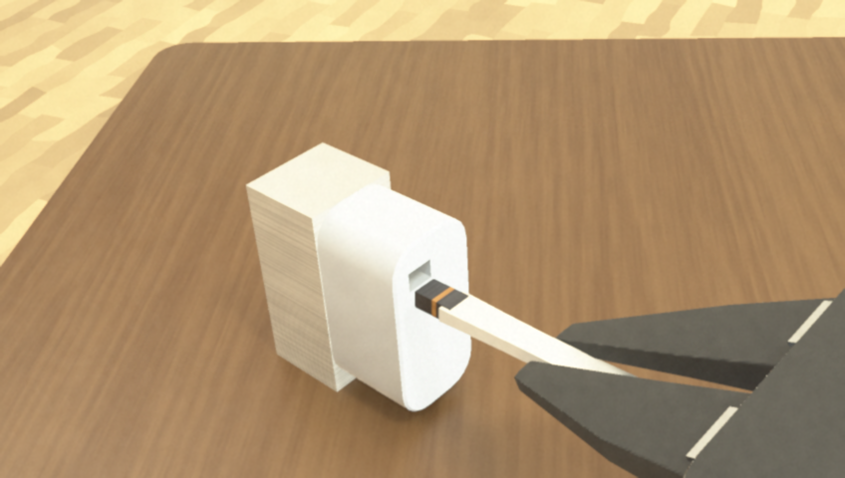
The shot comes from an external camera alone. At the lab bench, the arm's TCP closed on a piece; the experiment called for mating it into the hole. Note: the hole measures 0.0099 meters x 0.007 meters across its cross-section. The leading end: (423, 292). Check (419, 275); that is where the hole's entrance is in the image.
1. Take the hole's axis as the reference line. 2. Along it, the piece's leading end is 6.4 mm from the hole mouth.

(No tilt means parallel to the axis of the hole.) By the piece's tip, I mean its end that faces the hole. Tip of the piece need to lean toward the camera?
No
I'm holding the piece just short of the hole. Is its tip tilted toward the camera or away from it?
Toward the camera.
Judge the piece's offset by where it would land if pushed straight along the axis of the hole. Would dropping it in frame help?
No
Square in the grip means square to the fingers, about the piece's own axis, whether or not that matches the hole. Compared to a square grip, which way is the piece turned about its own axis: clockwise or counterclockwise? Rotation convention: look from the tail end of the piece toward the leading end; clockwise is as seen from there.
Clockwise
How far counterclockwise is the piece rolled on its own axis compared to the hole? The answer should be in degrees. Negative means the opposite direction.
-4
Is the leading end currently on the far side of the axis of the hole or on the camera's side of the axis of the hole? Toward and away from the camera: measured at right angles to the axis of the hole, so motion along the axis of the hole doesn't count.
Camera's side
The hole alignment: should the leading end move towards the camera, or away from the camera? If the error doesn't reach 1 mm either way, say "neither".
Away
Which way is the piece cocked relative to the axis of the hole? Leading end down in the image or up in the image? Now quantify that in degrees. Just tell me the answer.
Down, 1°
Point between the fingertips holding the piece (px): (543, 355)
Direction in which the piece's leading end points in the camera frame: [-0.76, -0.35, 0.54]
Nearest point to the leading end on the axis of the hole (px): (435, 283)
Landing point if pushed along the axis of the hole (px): (408, 284)
